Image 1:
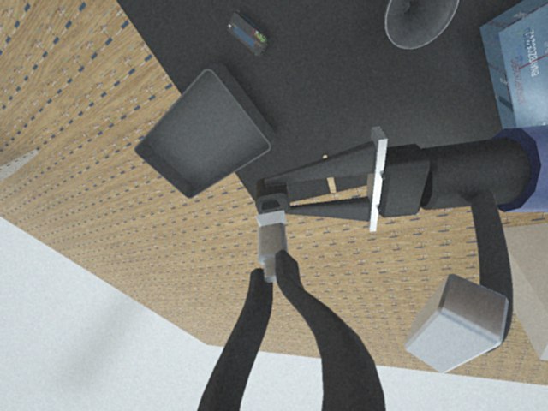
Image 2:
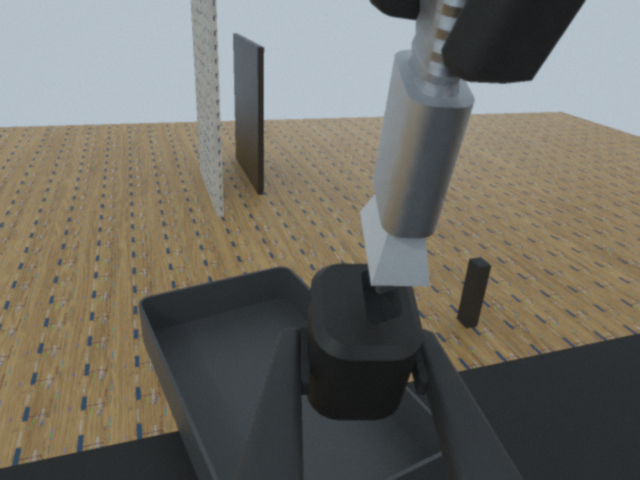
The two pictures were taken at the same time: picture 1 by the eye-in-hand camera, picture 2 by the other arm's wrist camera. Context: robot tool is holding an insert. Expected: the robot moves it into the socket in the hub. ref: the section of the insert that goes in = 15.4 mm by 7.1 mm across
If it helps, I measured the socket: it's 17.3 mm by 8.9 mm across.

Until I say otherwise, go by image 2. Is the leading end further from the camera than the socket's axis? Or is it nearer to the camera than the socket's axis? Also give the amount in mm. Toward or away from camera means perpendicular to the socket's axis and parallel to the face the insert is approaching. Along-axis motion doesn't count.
0 mm
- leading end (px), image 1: (270, 212)
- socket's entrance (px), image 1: (270, 204)
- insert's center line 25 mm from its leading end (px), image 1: (272, 234)
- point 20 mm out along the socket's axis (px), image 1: (271, 220)
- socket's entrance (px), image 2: (381, 296)
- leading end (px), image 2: (386, 270)
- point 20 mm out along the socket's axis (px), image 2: (396, 236)
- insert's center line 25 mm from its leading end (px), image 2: (407, 183)
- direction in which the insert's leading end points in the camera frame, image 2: [-0.07, 0.73, 0.68]
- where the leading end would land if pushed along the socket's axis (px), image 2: (380, 295)
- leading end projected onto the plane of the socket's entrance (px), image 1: (270, 205)
